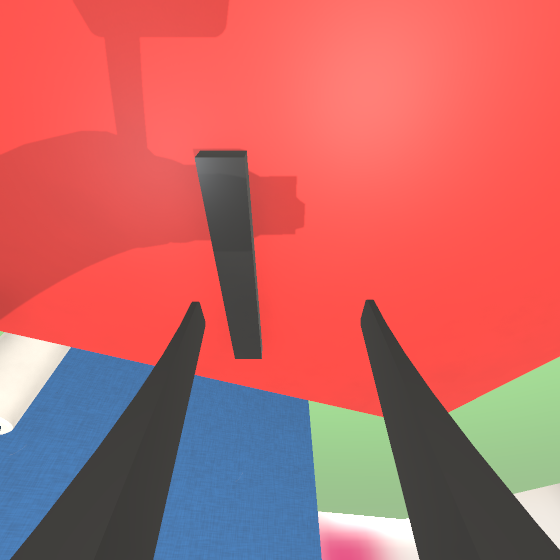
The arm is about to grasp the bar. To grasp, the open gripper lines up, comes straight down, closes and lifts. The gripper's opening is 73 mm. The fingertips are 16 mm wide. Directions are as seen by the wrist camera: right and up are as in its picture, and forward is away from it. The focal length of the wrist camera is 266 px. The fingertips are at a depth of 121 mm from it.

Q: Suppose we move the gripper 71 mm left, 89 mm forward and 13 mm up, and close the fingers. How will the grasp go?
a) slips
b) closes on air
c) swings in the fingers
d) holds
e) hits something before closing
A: e

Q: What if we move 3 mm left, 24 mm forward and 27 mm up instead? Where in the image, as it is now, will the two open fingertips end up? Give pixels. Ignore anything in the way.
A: (210, 256) and (344, 254)

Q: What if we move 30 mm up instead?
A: (201, 246) and (362, 244)

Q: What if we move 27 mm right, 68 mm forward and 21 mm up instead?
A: (267, 270) and (370, 269)

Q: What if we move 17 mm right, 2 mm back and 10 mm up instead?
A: (239, 289) and (402, 287)

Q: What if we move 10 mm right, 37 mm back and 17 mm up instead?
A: (199, 271) and (431, 268)

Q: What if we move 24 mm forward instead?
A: (215, 306) and (349, 305)

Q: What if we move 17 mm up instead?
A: (202, 275) and (362, 273)

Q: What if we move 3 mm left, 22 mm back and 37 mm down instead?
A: (176, 418) and (372, 416)
